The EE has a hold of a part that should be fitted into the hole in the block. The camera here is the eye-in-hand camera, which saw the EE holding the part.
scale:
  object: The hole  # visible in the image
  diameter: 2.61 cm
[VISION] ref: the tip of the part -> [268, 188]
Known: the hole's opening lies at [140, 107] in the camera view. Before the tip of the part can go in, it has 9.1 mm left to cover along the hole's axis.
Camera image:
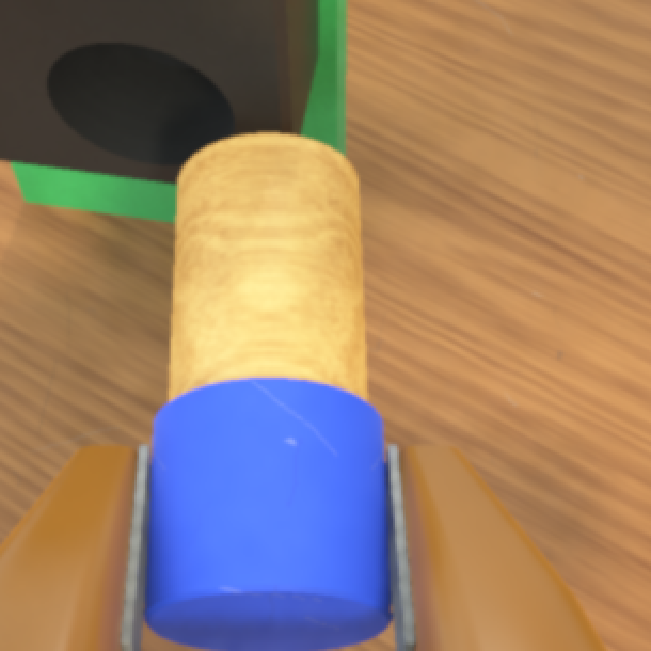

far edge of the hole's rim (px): [131, 159]
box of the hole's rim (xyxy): [47, 42, 234, 165]
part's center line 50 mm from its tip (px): [268, 560]
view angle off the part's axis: 56°
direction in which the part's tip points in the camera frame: [0.00, -0.87, 0.50]
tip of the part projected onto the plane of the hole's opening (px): [281, 132]
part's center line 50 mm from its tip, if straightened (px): [181, 552]

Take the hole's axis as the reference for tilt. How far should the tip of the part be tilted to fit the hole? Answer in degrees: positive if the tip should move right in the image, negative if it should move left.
+11°

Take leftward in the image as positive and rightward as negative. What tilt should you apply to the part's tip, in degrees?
-11°

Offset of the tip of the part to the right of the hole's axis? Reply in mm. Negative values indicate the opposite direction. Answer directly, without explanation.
19

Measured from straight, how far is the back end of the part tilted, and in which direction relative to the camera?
3°, toward the camera
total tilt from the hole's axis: 11°
